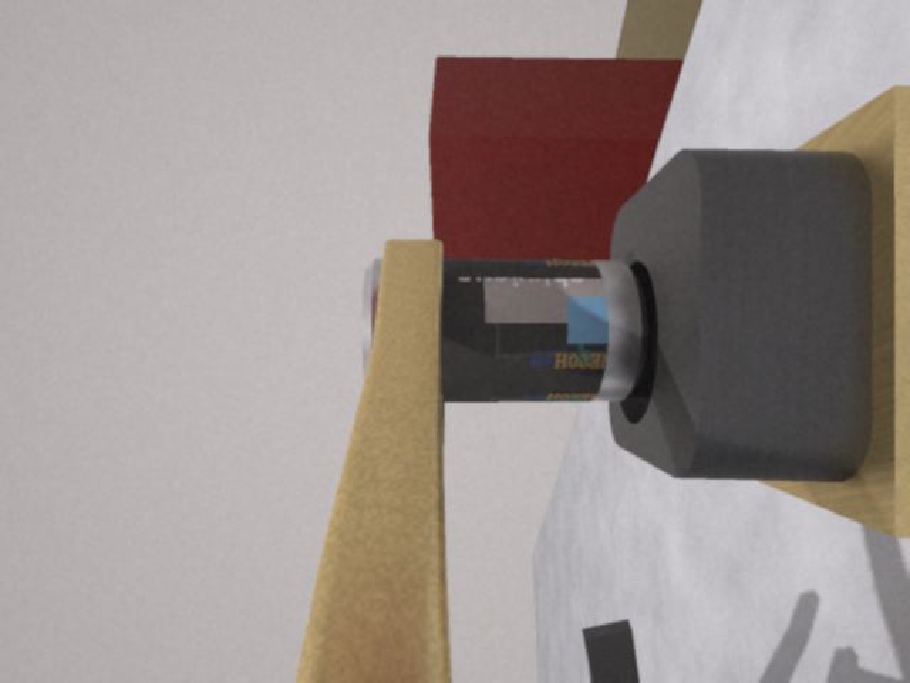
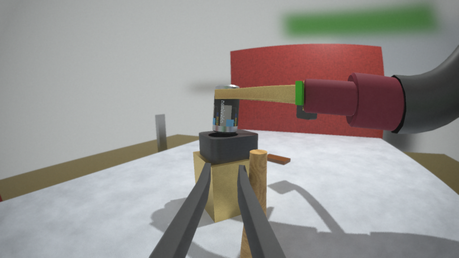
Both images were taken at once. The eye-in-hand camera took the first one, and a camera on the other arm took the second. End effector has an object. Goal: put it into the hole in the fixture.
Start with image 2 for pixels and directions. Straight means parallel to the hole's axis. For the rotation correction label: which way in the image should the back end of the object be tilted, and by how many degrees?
Left, 4.9°
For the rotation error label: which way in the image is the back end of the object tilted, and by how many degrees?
Right, 4.9°
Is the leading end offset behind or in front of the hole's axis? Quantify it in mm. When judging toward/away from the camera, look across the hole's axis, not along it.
behind, 3.7 mm
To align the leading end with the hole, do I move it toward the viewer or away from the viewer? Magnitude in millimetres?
toward, 3.7 mm
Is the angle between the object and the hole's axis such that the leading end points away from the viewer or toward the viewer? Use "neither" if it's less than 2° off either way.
neither
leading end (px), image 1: (624, 331)
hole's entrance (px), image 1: (633, 342)
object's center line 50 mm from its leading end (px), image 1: (413, 330)
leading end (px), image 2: (224, 131)
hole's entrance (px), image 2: (223, 134)
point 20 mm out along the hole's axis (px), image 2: (222, 119)
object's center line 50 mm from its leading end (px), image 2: (227, 93)
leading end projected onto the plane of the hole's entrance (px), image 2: (224, 133)
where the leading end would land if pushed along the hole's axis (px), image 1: (637, 331)
